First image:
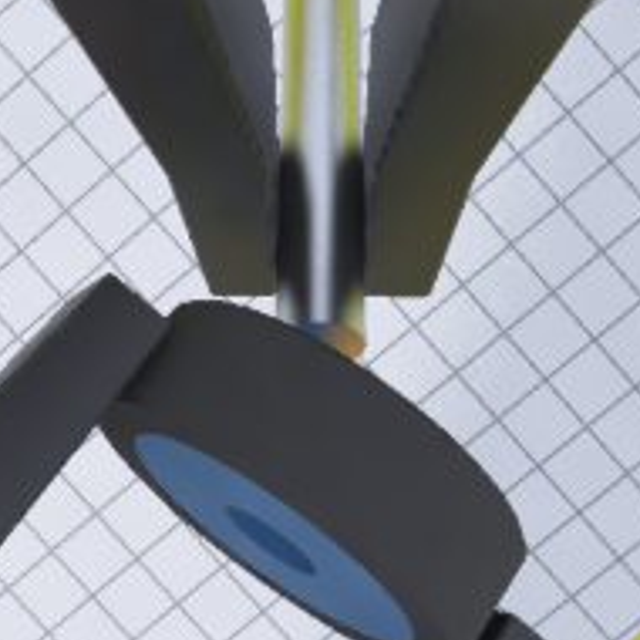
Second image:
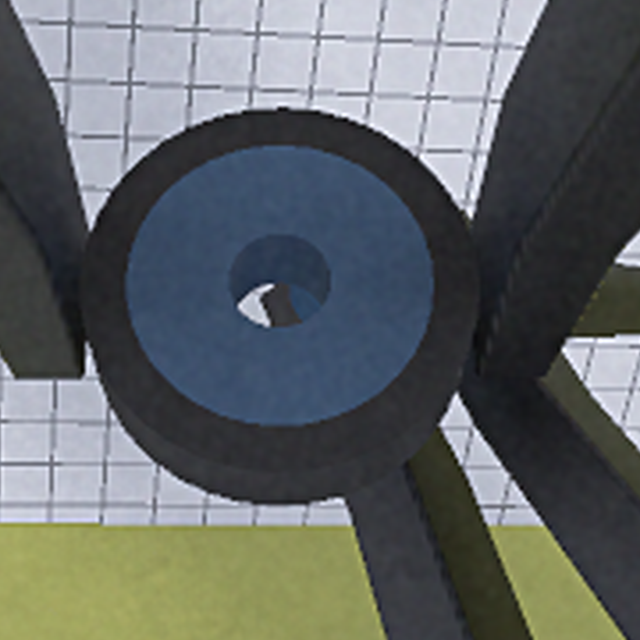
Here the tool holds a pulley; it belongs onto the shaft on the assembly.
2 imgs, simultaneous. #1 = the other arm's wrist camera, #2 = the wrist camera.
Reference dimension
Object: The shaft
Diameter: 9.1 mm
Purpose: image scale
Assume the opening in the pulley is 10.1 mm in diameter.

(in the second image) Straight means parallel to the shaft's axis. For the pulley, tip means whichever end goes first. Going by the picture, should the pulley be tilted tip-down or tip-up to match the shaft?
tip-up

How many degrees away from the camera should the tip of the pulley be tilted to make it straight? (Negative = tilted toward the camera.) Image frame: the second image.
-26°

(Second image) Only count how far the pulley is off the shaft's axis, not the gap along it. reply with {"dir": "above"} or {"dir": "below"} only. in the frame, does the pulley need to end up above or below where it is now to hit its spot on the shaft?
{"dir": "above"}

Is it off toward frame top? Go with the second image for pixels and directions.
No

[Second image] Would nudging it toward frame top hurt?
No
